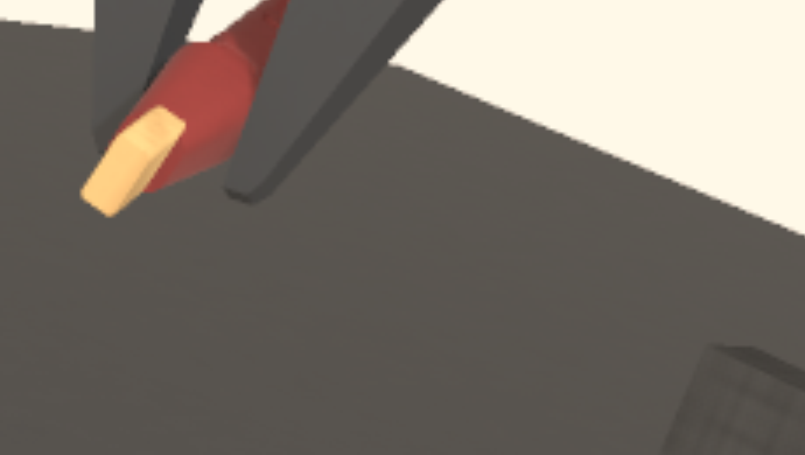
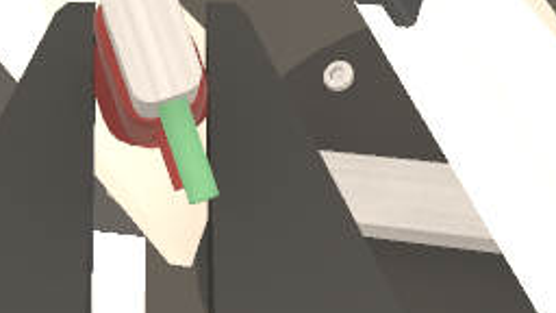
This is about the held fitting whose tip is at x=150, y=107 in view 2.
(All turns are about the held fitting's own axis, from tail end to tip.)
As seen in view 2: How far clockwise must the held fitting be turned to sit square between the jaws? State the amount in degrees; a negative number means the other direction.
19
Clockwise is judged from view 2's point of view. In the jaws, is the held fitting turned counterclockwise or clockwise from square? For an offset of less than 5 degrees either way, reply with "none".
counterclockwise
